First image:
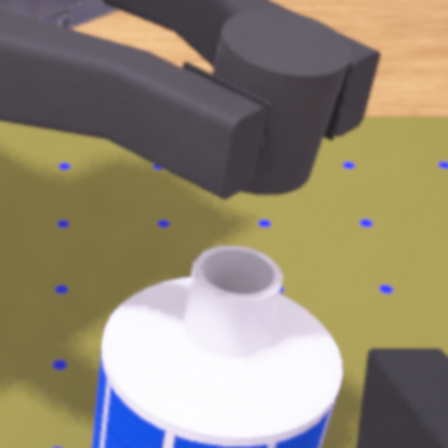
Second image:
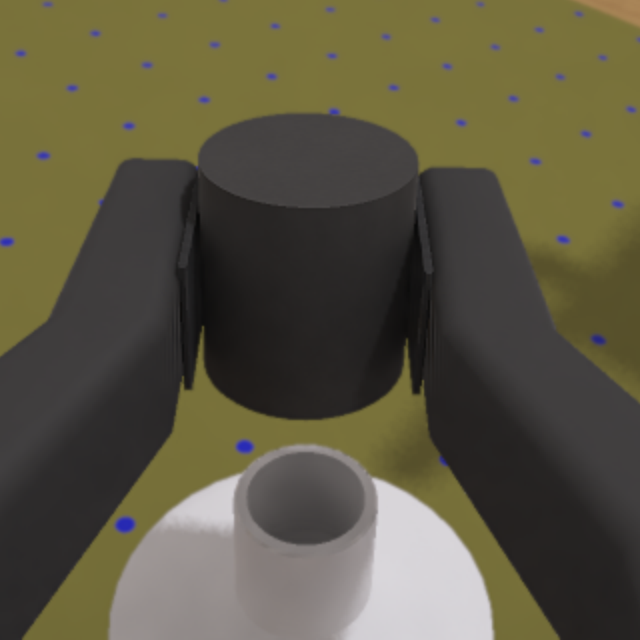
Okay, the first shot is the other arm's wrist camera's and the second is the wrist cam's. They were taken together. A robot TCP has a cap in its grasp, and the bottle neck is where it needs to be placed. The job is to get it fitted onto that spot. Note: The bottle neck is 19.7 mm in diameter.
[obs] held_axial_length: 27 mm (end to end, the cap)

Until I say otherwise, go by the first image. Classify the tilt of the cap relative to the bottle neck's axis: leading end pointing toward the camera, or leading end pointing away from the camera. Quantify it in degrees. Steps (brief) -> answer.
Leading end at [252, 160]
20 mm back along its center line: [277, 73]
If it were straight, that would be at [270, 70]
The difference has a component of 2.1 px toward the camera
At about 2.39 px/mm, that's 2.1 / 2.39 = 0.9 mm
Its rear end leans asin(0.9 / 20) = 3° that way, so its leading end points away from the camera
So: Away, 3 degrees

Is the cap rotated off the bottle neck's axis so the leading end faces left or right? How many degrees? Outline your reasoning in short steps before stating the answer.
Leading end at [252, 160]
20 mm back along its center line: [277, 73]
If it were straight, that would be at [270, 70]
The difference has a component of 7.7 px right
At about 5.29 px/mm, that's 7.7 / 5.29 = 1.5 mm
Its rear end leans asin(1.5 / 20) = 4° that way, so its leading end points left
So: Left, 4 degrees

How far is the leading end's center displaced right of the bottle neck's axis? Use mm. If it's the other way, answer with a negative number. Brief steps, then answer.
Leading end at [252, 160], bottle neck at [237, 271]
Gap along the axis ≈ 26.8 mm
Pushed straight on, it lands at [231, 264]
Its miss has a component of 7.0 px left
Scale that way ≈ 4.58 px/mm
Offset = 7.0 / 4.58 = 1.5 mm
So: -1.5

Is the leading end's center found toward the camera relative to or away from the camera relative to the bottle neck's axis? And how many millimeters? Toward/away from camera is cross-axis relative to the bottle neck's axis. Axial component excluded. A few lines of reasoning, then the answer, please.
The first image: leading end at [252, 160], bottle neck at [237, 271]
The second image: leading end at [304, 356], bottle neck at [306, 496]
Let g be the gap along the axis, d the offset away from the first image's camera, and s the offset to the right in the first image
s ≈ -1.5 mm
In the first image it looks 22.7 mm out along the axis: 0.81 g + 0.59 d = 22.7
In the second image it looks 16.1 mm out along the axis: 0.67 g - 0.41 d + 0.62 s = 16.1
Solving: g = 26.6 mm, d = 1.9 mm
So: Away, 1.9 mm

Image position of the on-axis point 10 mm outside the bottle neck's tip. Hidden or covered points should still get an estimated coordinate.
[245, 234]

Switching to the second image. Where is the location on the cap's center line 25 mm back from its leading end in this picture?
[308, 171]

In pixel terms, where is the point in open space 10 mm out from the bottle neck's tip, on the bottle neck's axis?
[307, 442]

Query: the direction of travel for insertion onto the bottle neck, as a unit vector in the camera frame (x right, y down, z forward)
[-0.04, 0.86, 0.51]

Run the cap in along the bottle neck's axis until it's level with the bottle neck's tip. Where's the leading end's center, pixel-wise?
[299, 509]

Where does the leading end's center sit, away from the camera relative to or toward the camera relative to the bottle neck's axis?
Toward

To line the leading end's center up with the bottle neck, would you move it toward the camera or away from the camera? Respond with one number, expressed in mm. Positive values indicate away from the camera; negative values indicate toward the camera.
2.3

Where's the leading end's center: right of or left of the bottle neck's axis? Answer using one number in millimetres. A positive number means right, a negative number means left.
-0.8
